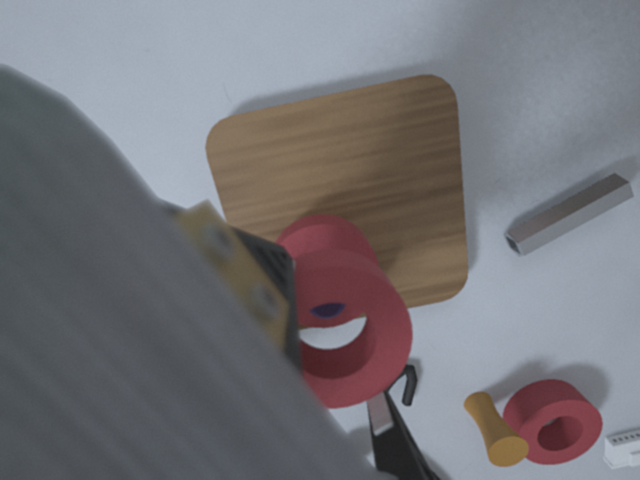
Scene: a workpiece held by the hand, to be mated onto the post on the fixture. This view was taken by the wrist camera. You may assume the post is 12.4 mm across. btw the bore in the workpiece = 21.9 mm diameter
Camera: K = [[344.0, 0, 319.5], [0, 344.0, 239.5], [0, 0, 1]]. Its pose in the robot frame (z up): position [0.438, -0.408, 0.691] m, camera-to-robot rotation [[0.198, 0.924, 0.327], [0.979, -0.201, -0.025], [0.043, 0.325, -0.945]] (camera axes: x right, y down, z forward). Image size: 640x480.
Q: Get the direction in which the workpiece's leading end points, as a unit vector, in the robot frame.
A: [0.05, -0.02, -1.00]
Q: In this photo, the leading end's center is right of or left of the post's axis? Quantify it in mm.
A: Right, 0.2 mm
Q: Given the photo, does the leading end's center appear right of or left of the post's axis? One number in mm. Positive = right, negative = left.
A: +0.2
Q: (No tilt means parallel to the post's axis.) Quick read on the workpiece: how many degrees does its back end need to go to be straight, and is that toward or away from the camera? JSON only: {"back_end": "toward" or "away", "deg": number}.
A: {"back_end": "away", "deg": 3}
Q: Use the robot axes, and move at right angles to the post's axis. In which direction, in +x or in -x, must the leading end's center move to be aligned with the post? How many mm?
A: -x, 0.1 mm
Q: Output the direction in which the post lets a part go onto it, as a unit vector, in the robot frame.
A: [0.00, 0.00, -1.00]
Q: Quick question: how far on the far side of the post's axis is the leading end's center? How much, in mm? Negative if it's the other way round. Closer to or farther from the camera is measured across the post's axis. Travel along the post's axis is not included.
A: +0.1
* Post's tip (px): (326, 304)
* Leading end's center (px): (328, 315)
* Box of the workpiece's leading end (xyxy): [258, 249, 397, 375]
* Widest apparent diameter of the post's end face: 29 px
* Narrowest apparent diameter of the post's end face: 25 px
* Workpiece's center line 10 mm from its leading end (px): (331, 334)
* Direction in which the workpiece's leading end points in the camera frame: [-0.06, -0.27, 0.96]
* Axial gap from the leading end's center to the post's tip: 6.2 mm
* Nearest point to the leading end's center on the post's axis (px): (328, 315)
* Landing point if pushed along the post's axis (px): (327, 304)
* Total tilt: 3°
